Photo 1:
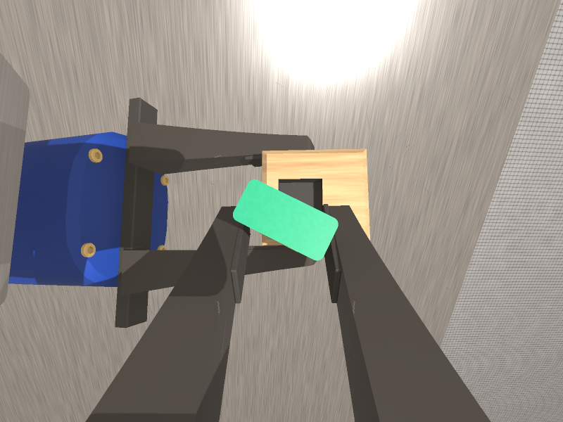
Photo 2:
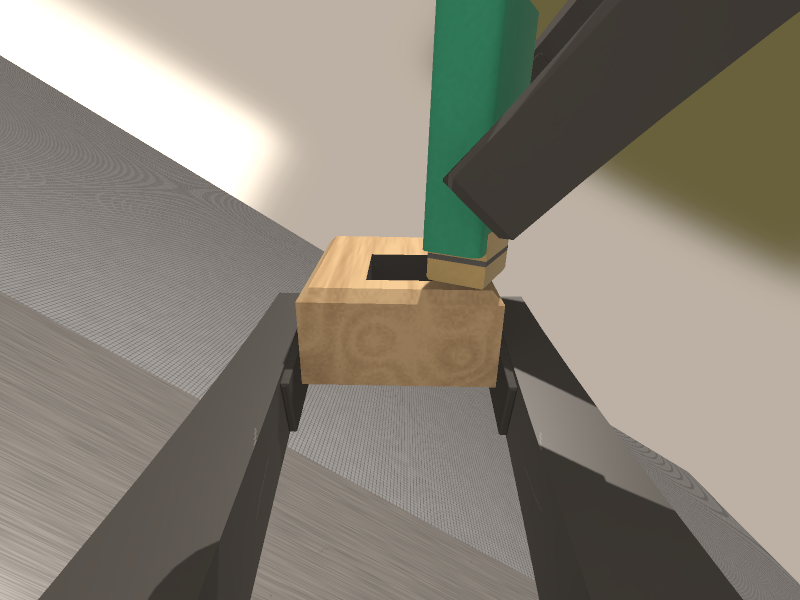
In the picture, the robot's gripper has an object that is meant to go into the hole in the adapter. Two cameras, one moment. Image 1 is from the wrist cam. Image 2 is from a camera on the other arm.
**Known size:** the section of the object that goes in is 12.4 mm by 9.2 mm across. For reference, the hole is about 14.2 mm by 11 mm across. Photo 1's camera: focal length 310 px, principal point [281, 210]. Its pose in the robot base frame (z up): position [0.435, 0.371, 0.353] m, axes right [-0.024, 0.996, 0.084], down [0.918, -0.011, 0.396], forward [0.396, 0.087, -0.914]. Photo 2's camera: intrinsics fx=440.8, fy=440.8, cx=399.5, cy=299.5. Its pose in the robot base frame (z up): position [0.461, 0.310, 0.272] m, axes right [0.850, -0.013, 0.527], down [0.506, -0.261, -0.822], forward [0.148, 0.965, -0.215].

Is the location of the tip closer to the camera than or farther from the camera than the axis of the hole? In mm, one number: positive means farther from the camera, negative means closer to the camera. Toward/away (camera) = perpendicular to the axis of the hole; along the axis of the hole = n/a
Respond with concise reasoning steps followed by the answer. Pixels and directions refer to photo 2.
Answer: Tip at [467, 274], hole at [400, 266]
Gap along the axis ≈ 0.4 mm
Pushed straight in, it lands at [467, 276]
Its miss has a component of 7.6 px closer to the camera
Scale that way ≈ 1.91 px/mm
Offset = 7.6 / 1.91 = 4.0 mm
Answer: -4.0
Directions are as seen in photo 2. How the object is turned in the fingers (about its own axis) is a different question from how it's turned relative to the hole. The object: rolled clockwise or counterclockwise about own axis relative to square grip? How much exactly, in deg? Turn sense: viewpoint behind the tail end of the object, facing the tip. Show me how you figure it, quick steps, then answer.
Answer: Across its tip, its midline runs from [442, 270] to [493, 279]
Square in the fingers, that would run from [440, 273] to [493, 275]
So it's rolled about 27° clockwise
Answer: 27 deg clockwise
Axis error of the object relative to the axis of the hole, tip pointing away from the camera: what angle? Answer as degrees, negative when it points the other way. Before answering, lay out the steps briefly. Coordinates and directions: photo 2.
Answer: Tip at [467, 274]
30 mm back along its center line: [486, 70]
If it were straight, that would be at [483, 69]
The difference has a component of 1.0 px farther from the camera
At about 0.97 px/mm, that's 1.0 / 0.97 = 1.0 mm
Its tail end leans asin(1.0 / 30) = 2° that way, so its tip points closer to the camera
Answer: -2
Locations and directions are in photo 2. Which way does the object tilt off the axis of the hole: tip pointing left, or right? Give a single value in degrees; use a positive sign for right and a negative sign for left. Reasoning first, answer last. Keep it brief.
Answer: Tip at [467, 274]
30 mm back along its center line: [486, 70]
If it were straight, that would be at [483, 69]
The difference has a component of 3.5 px right
At about 7.26 px/mm, that's 3.5 / 7.26 = 0.5 mm
Its tail end leans asin(0.5 / 30) = 1° that way, so its tip points left
Answer: -1
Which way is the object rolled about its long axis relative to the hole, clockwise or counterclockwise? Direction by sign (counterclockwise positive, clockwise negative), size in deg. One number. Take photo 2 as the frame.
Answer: -27
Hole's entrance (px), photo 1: [300, 195]
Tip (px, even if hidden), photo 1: [285, 229]
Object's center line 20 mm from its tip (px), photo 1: [285, 225]
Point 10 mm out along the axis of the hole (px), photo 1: [300, 189]
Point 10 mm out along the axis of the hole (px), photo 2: [401, 209]
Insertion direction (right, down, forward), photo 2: [-0.02, 0.92, 0.39]
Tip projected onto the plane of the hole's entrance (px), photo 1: [285, 229]
